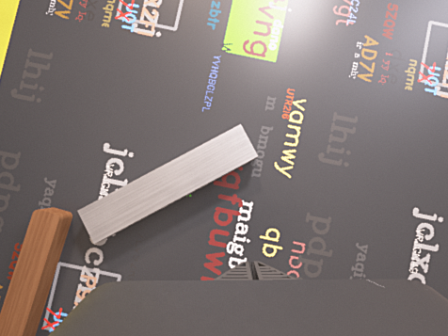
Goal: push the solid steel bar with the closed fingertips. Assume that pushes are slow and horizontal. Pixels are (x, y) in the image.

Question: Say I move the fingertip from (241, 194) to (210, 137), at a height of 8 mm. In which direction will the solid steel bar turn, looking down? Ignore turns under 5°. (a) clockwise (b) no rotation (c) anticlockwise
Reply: c
